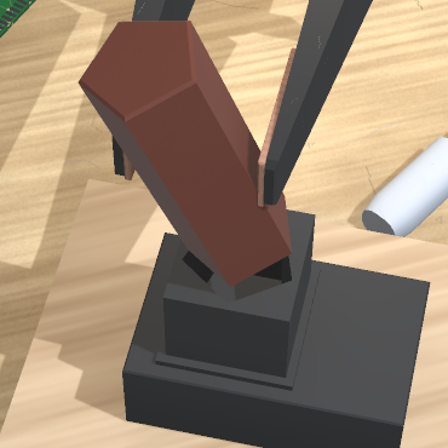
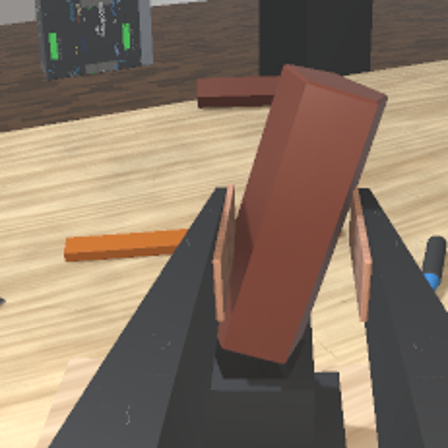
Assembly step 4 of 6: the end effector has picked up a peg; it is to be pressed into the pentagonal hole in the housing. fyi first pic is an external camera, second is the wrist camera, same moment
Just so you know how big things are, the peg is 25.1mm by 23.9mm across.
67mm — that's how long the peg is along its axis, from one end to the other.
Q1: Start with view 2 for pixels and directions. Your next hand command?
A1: Swing the peg's tail end 17° to the left and 7° toward the viewer, pivoting on its tip. Move the peg 0.0005 m to the right and 0.0008 m away from the viewer. Then slide it straight in.
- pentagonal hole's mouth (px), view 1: [240, 255]
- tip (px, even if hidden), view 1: [243, 237]
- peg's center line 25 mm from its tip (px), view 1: [208, 178]
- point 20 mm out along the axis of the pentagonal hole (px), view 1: [241, 203]
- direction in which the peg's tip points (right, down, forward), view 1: [0.27, 0.51, 0.81]
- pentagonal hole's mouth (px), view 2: [256, 350]
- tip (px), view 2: [254, 334]
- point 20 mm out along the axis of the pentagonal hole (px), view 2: [254, 288]
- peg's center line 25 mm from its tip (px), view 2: [283, 249]
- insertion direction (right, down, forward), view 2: [-0.01, 0.94, 0.34]
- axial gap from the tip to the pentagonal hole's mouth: 0.0061 m
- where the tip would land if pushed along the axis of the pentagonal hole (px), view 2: [254, 352]
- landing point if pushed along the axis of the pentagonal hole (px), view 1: [243, 252]
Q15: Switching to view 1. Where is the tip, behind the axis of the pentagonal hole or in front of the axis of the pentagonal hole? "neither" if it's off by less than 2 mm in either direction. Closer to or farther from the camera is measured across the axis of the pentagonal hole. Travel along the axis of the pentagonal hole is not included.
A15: neither
